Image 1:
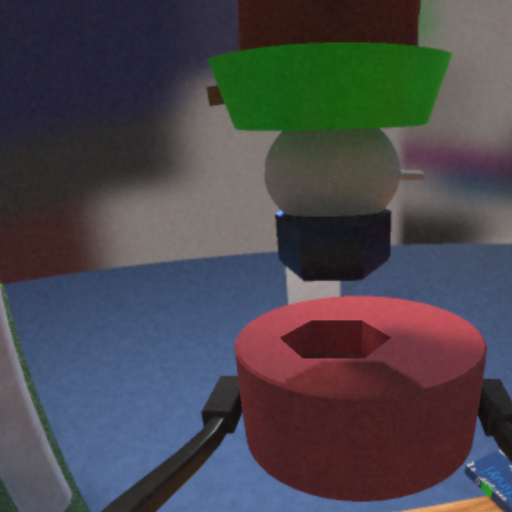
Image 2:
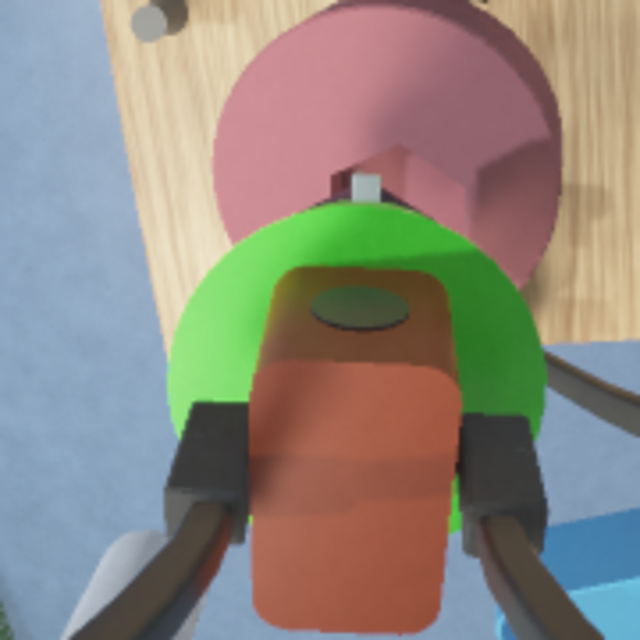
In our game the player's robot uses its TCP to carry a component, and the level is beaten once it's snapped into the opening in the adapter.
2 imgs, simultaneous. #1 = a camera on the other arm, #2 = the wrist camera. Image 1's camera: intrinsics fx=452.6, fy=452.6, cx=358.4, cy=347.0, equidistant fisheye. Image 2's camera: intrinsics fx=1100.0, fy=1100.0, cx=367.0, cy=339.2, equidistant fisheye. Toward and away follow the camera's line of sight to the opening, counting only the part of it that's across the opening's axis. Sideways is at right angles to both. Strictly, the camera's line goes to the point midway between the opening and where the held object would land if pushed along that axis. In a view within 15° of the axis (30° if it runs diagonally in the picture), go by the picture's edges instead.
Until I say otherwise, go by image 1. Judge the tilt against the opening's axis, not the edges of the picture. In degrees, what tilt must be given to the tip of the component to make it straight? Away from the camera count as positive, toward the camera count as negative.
-9.6°
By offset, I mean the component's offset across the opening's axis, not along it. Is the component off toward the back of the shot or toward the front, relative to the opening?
Toward the back
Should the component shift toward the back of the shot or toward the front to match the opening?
Toward the front
